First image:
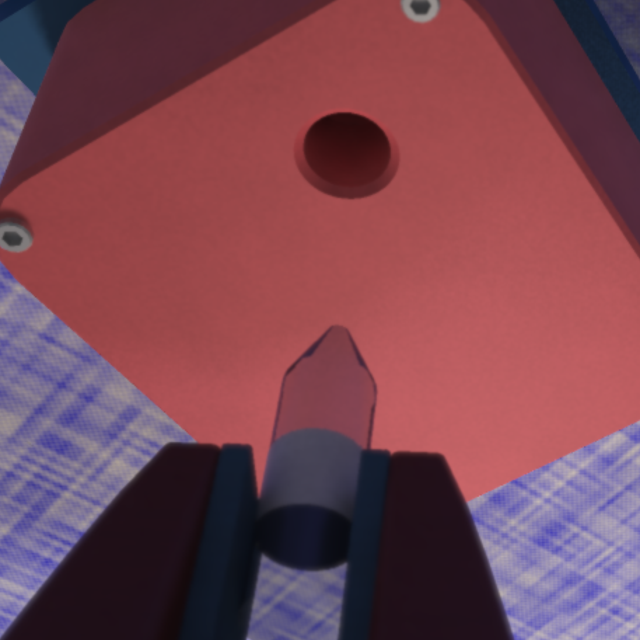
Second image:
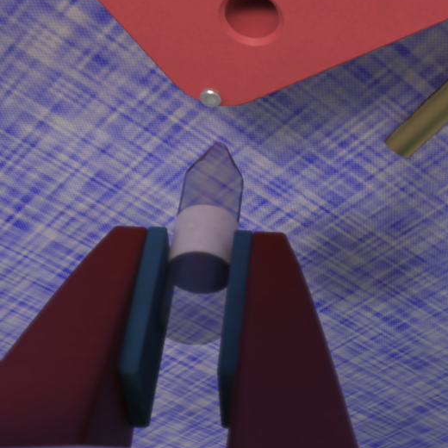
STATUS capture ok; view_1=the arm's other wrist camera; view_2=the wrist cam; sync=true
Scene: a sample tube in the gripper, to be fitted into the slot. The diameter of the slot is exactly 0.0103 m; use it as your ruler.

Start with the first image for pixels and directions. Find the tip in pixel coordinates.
(338, 333)
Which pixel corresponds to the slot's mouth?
(347, 155)
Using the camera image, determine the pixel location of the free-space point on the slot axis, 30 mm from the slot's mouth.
(337, 308)
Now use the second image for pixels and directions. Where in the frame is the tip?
(219, 147)
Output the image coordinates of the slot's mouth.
(251, 18)
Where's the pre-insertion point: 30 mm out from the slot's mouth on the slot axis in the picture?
(226, 124)
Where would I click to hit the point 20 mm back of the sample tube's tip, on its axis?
(205, 238)
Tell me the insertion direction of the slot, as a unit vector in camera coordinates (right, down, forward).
[0.00, -0.74, 0.67]
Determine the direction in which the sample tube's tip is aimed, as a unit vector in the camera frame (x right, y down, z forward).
[-0.07, -0.71, 0.70]
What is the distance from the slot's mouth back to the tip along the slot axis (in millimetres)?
34.8 mm
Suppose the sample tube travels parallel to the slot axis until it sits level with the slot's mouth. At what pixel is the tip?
(249, 21)
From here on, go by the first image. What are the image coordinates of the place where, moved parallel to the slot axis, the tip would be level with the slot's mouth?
(349, 150)
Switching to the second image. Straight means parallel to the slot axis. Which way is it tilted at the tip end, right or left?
left
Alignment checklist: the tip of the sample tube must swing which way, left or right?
right
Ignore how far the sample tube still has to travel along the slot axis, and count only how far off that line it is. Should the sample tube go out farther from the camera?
No
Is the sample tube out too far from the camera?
Yes
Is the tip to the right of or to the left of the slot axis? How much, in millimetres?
Left, 0.2 mm
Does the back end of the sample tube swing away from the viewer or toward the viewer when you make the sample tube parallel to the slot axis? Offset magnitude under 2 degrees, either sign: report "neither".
Away
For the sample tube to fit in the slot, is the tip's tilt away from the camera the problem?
Yes
